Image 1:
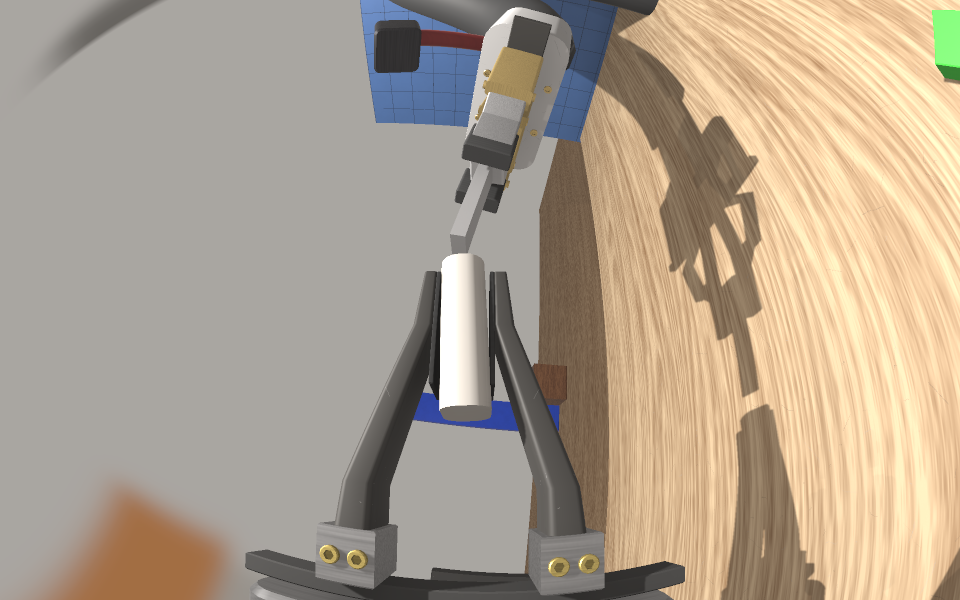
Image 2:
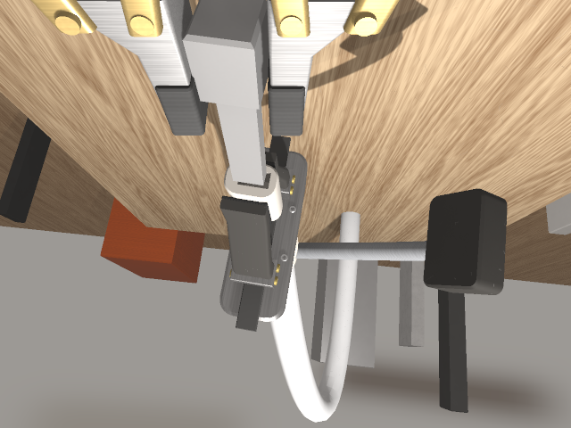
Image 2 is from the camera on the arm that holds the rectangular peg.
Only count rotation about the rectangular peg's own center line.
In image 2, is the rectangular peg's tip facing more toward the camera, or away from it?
away
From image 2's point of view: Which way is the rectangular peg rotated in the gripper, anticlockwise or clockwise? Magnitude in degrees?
clockwise, 10 degrees
